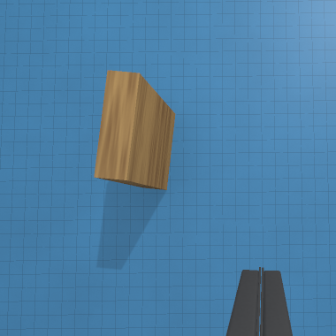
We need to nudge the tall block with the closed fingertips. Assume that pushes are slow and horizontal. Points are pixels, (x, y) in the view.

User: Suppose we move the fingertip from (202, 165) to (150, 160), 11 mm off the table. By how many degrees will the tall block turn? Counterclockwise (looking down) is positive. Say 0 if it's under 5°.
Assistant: -35
